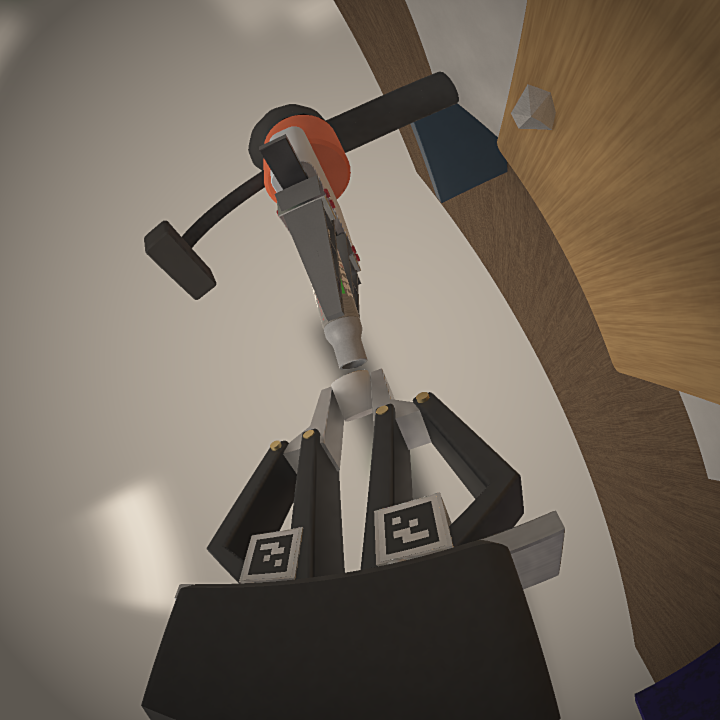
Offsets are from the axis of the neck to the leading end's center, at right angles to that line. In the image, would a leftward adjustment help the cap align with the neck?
No
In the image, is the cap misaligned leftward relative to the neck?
Yes
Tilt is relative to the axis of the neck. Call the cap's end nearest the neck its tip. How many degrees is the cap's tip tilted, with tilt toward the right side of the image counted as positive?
-5.1°
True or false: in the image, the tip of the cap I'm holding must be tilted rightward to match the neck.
True
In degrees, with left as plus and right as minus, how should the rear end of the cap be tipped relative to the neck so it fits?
+5.1°
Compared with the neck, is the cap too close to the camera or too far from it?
Too far
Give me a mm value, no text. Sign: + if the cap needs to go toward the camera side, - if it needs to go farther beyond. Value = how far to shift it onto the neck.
7.6
